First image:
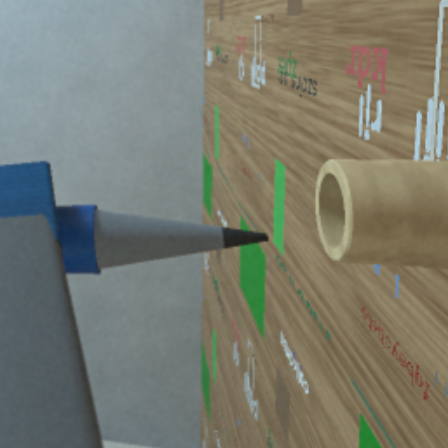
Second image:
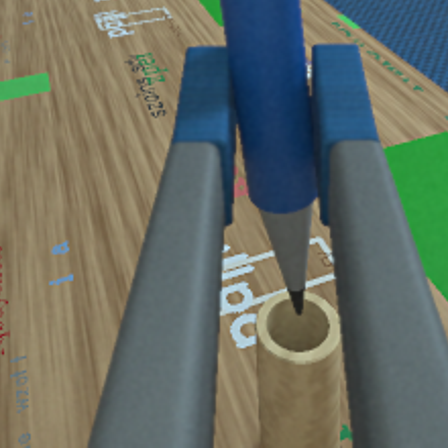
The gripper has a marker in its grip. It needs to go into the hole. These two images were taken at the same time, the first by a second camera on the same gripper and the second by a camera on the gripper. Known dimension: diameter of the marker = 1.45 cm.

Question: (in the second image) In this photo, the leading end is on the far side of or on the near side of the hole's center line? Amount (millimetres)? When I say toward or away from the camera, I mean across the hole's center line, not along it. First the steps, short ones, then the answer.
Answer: The second image: leading end at x=299, y=312, hole at x=297, y=323
The first image: leading end at x=267, y=237, hole at x=331, y=210
Let g be the gap along the axis, d the offset away from the second image's camera, and s the offset to the right in the second image
s ≈ 0.4 mm
In the second image it looks 2.2 mm out along the axis: 0.67 g + 0.75 d = 2.2
In the first image it looks 10.6 mm out along the axis: 0.96 g + 0.22 d - 0.19 s = 10.6
Solving: g = 13.1 mm, d = -8.8 mm
Answer: Near side, 8.8 mm

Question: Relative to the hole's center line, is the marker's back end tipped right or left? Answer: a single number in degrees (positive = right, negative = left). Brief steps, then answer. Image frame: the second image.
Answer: Leading end at x=299, y=312
50 mm back along its center line: x=273, y=112
If it were straight, that would be at x=295, y=111
The difference has a component of 22.0 px left
At about 5.22 px/mm, that's 22.0 / 5.22 = 4.2 mm
Its back end leans asin(4.2 / 50) = 5° that way, so its leading end points right
Answer: -5
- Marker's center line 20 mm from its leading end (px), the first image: x=159, y=238
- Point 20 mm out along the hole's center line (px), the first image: x=222, y=206
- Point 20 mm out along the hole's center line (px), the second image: x=296, y=256
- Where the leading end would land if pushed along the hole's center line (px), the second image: x=299, y=357
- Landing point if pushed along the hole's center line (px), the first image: x=345, y=240

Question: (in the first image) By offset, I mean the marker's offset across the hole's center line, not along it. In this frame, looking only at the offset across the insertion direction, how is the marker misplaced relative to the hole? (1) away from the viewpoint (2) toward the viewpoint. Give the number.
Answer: 2

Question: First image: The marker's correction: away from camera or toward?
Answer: Away from the camera.
